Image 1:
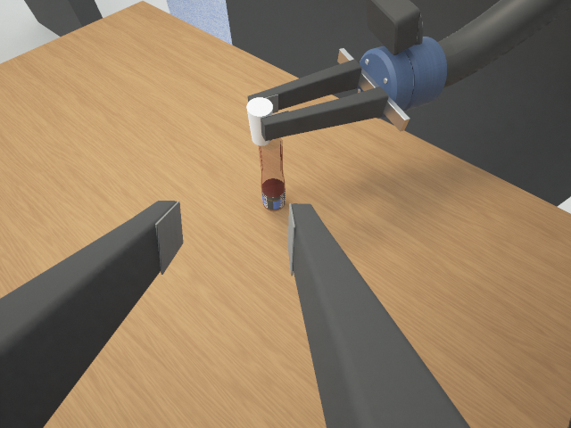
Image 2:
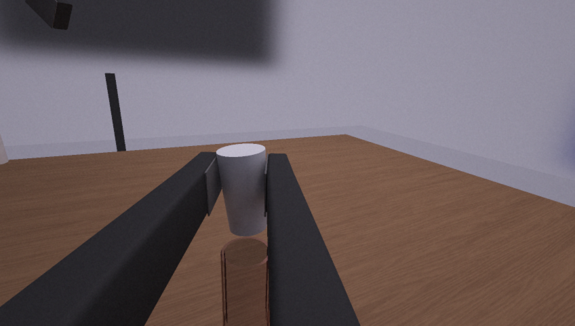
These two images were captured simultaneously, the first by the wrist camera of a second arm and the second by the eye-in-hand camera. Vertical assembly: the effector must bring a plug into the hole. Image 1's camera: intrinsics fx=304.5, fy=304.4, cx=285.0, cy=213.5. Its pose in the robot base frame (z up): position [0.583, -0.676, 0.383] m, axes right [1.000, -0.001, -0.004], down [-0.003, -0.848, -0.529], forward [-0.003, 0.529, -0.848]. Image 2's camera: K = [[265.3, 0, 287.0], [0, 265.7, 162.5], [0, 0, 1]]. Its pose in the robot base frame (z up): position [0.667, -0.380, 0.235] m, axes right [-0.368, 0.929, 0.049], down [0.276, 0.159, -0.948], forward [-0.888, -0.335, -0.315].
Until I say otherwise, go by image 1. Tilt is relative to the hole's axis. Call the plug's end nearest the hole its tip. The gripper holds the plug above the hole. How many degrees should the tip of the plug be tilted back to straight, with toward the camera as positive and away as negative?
+5°

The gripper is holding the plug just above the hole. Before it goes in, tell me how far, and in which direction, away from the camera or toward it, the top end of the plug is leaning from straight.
5 degrees, toward the camera

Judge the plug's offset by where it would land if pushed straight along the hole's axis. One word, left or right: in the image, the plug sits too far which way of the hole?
left

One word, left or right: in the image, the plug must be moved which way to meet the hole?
right

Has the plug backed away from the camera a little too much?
No

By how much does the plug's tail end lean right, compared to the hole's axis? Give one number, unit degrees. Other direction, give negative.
1

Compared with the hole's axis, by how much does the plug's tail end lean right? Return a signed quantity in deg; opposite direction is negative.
1

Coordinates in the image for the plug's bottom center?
[261, 138]

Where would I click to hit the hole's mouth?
[270, 142]

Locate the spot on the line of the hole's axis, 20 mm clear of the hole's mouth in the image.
[269, 127]

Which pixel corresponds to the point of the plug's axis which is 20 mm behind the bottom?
[260, 124]

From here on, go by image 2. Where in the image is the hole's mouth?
[246, 251]

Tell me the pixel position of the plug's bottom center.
[248, 225]

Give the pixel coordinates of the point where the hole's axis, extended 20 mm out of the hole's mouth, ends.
[246, 217]

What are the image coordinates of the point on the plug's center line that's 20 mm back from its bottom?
[245, 191]

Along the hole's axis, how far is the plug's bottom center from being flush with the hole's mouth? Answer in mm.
9.4 mm

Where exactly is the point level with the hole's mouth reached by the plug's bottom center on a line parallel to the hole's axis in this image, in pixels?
[248, 240]

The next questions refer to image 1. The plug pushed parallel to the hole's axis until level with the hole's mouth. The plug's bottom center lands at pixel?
[262, 144]
